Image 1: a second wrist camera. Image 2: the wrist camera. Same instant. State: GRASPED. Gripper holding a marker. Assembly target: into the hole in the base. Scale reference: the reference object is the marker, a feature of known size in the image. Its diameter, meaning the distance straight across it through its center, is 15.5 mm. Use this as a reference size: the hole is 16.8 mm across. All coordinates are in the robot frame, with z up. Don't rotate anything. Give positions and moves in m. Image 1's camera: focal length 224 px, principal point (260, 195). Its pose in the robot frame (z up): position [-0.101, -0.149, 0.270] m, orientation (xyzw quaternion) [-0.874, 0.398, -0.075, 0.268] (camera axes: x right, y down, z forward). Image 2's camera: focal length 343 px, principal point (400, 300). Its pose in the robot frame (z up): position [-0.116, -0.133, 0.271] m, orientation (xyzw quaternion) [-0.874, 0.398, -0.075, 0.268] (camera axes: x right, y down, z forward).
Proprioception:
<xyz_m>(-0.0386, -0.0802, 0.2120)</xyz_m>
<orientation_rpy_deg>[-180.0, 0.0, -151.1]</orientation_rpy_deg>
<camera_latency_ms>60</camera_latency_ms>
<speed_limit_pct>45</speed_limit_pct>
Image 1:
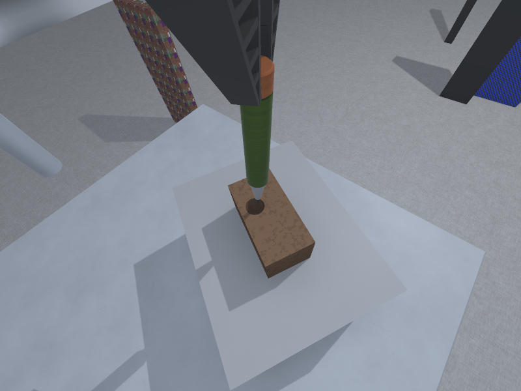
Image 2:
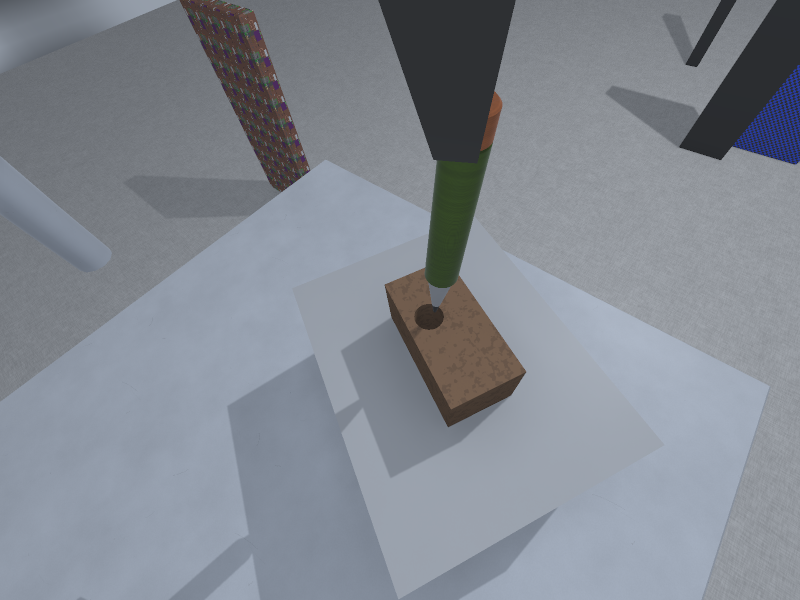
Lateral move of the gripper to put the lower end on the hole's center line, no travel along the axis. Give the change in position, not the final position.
(-0.0019, 0.0026, 0.0000)

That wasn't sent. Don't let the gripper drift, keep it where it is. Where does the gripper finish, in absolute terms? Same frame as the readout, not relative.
(-0.0386, -0.0802, 0.2120)
